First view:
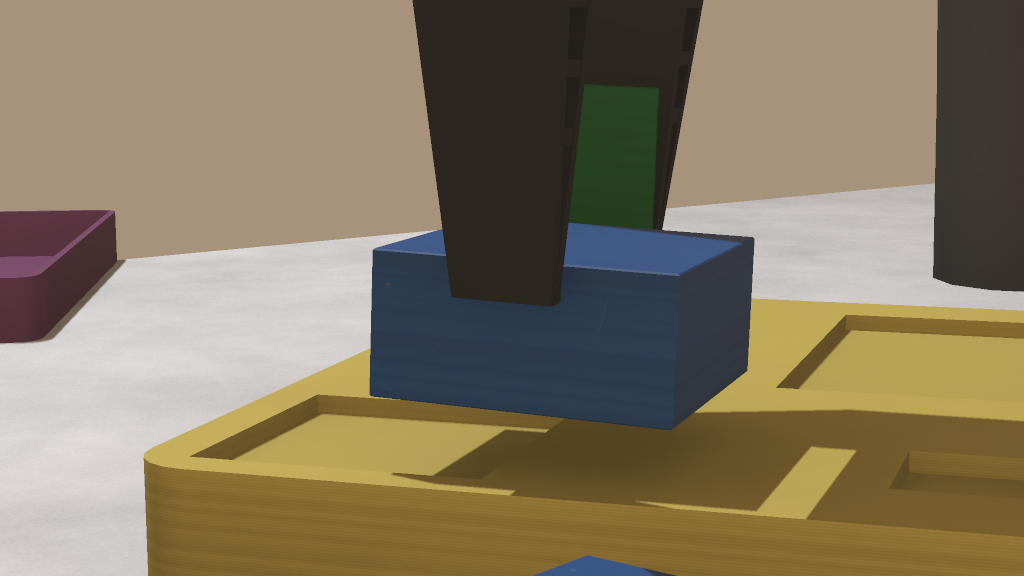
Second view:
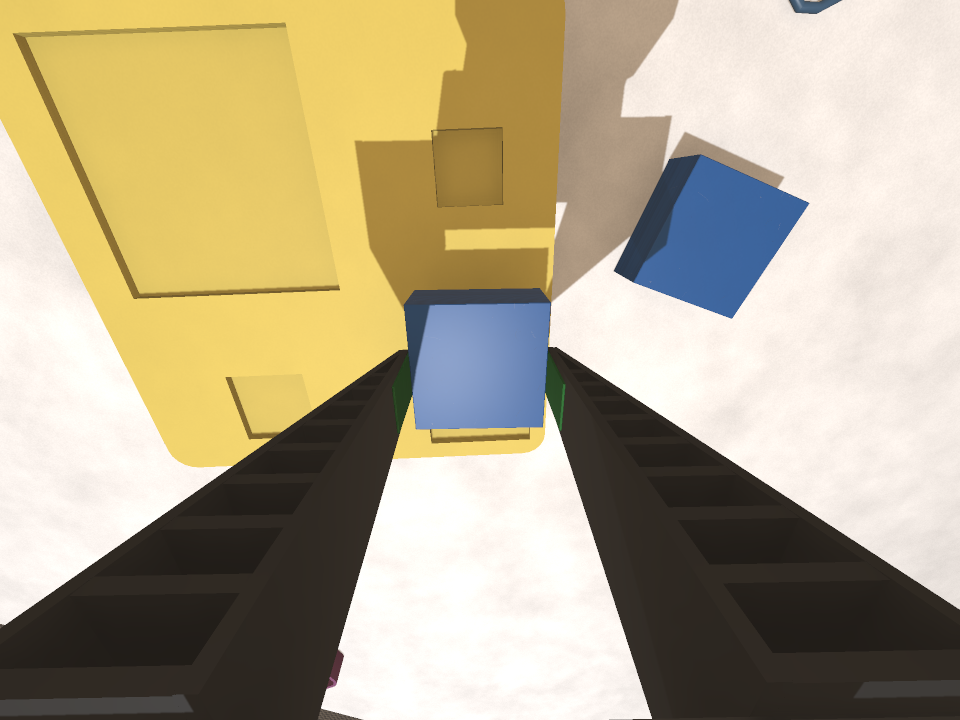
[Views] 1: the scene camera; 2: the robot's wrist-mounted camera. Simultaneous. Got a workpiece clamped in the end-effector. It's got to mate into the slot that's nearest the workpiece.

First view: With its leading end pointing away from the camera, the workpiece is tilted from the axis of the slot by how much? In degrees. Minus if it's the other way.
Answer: 0
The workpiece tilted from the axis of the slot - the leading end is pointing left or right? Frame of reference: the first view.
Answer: Left
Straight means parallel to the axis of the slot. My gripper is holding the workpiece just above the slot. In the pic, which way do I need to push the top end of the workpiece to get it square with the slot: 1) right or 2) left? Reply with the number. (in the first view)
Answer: 2
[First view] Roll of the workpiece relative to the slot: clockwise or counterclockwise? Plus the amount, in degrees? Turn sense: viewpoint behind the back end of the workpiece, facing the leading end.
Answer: Clockwise, 1 degree
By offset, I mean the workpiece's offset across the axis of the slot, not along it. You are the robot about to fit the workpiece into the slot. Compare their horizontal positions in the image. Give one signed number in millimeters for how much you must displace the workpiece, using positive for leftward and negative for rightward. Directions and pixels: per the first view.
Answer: +32 mm
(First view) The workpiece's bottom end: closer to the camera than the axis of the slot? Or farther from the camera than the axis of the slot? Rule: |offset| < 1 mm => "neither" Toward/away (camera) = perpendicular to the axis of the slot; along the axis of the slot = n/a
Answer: Closer
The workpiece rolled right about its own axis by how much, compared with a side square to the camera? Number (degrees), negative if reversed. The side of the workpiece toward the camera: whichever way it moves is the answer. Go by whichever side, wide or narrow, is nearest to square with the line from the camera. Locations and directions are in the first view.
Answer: -18
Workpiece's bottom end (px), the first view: (567, 383)
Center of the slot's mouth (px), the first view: (391, 432)
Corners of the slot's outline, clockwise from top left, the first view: (189, 456), (317, 394), (574, 411), (480, 479)
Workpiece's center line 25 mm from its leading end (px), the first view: (572, 243)
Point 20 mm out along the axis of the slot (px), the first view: (389, 325)
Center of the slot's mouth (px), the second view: (478, 399)
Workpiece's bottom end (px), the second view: (478, 347)
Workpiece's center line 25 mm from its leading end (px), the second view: (478, 370)
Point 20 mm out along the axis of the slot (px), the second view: (479, 421)
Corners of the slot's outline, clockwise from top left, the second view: (421, 353), (532, 349), (529, 439), (431, 443)
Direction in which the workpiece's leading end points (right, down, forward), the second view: [-0.01, -0.39, 0.92]
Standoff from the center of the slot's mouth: 11 mm
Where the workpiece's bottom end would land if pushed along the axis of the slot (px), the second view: (477, 338)
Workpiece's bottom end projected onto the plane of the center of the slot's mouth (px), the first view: (567, 446)
